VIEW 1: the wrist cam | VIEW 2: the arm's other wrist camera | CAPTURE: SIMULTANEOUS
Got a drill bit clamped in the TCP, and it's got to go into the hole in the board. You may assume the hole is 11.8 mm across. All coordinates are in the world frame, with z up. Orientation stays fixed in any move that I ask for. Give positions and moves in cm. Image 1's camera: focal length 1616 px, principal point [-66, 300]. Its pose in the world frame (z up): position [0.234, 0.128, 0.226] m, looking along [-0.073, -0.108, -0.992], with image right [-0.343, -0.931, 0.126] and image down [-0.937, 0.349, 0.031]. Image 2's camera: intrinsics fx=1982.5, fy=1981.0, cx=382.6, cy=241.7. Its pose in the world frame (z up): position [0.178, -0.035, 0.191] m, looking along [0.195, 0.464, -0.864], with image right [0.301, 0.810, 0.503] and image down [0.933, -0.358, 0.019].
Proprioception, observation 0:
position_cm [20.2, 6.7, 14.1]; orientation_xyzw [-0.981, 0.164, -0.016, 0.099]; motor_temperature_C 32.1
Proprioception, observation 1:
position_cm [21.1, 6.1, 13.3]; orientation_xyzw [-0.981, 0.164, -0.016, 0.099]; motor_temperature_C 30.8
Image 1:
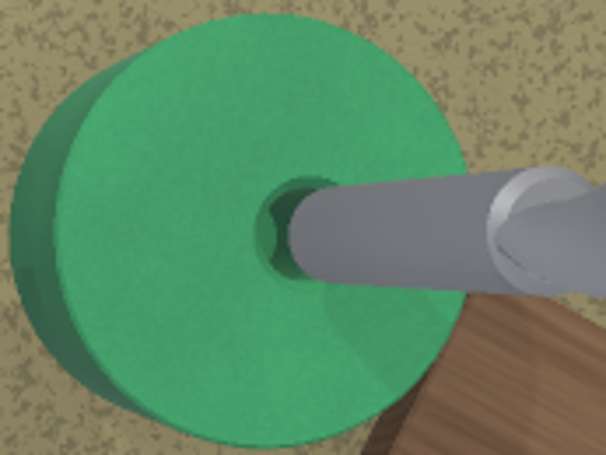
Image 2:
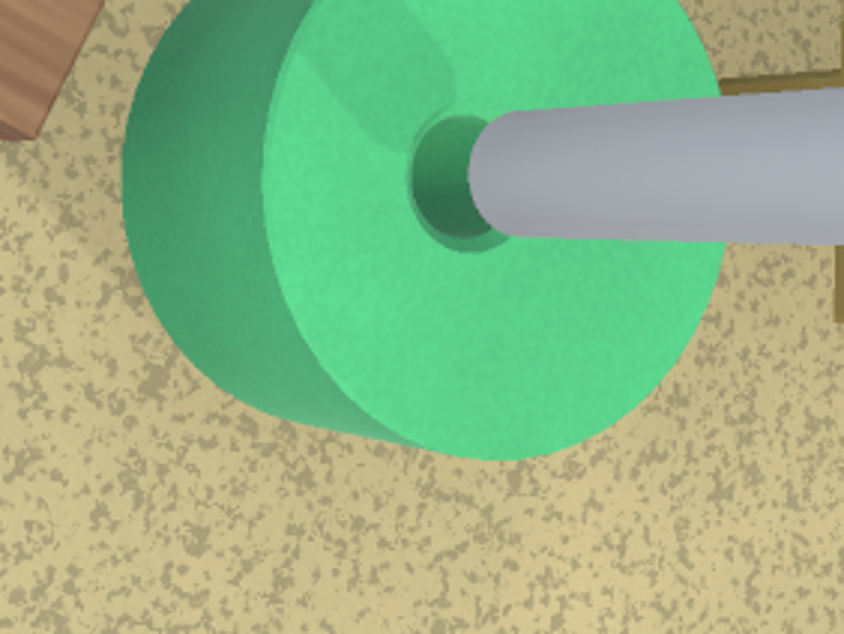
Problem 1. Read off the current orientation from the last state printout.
[-0.981, 0.164, -0.016, 0.099]
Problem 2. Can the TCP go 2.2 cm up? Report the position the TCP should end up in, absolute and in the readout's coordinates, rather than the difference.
[21.1, 6.1, 15.5]
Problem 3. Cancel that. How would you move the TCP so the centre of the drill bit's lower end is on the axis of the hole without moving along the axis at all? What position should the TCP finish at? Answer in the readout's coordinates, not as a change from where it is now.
[21.1, 6.1, 13.3]
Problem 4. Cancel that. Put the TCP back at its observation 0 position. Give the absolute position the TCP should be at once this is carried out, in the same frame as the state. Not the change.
[20.2, 6.7, 14.1]
